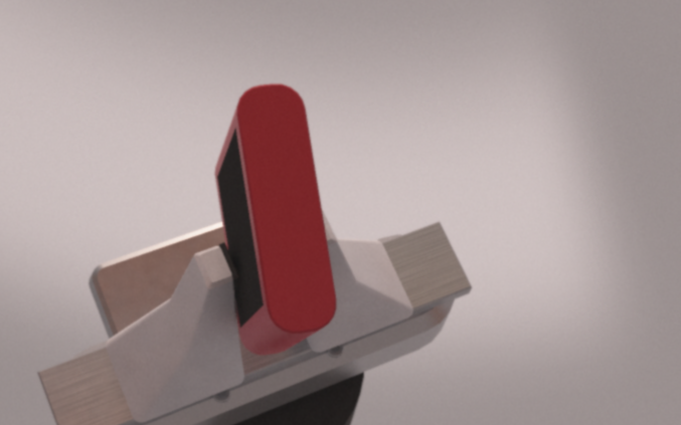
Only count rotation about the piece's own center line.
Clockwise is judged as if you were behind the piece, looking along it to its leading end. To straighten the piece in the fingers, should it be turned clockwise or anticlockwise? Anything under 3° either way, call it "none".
Clockwise

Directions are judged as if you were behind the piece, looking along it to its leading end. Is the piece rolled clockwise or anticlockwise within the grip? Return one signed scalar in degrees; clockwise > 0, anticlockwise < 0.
-13
